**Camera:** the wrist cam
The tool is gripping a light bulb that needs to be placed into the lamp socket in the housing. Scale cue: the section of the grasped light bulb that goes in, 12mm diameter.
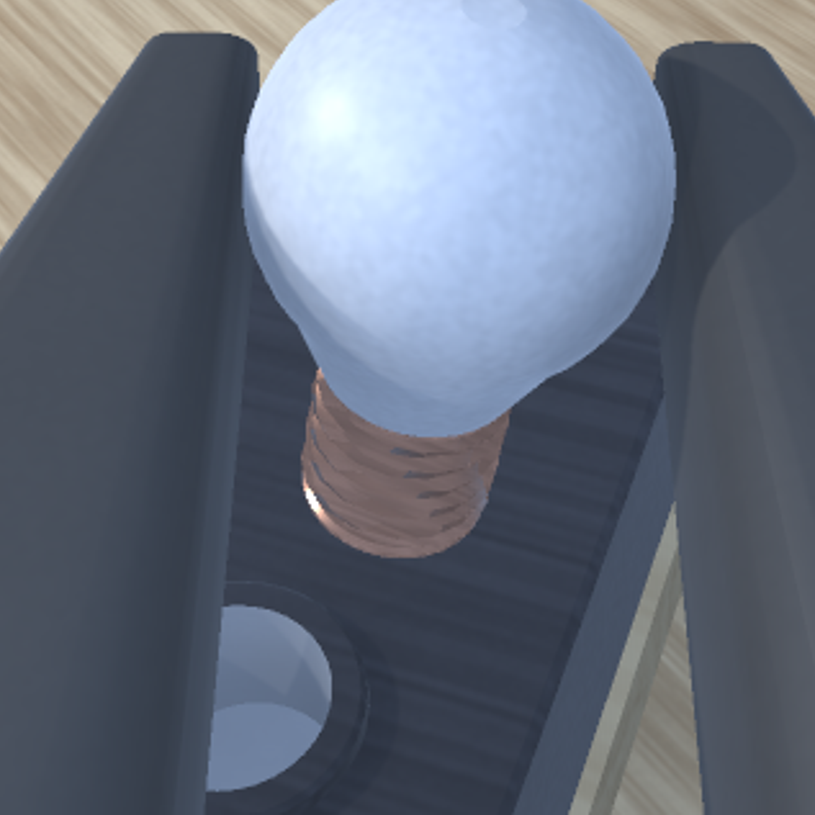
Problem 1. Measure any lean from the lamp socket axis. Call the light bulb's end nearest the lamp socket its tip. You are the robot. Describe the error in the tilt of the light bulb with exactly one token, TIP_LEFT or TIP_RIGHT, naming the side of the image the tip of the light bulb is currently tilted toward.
TIP_LEFT
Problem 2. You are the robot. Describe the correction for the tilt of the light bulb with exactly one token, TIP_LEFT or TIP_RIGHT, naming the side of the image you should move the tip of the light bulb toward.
TIP_RIGHT
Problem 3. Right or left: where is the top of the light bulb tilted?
right
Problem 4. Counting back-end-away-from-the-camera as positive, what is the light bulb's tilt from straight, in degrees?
-2 degrees
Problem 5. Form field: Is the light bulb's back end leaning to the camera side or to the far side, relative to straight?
The back end leans 2° to the camera side.
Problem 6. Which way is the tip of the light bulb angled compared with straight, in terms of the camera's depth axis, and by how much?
Away from the camera, 2°
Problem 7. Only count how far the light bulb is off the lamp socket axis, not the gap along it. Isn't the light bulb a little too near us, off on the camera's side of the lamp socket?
No
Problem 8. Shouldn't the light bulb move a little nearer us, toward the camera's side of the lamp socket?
Yes
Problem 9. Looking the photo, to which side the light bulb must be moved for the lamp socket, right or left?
Left
